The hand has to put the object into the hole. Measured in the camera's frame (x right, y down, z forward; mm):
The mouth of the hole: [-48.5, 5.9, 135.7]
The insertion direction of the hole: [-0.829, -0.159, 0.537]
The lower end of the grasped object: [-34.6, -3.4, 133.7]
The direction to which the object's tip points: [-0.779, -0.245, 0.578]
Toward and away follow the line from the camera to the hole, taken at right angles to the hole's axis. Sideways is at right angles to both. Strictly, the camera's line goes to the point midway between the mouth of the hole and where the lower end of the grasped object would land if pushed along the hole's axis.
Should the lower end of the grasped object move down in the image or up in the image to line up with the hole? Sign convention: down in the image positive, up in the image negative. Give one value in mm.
12
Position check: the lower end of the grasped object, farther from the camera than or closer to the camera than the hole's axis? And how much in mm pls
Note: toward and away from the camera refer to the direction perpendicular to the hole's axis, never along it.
4 mm farther
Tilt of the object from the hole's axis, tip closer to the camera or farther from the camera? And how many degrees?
2.5 degrees farther
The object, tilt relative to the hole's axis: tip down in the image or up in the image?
up
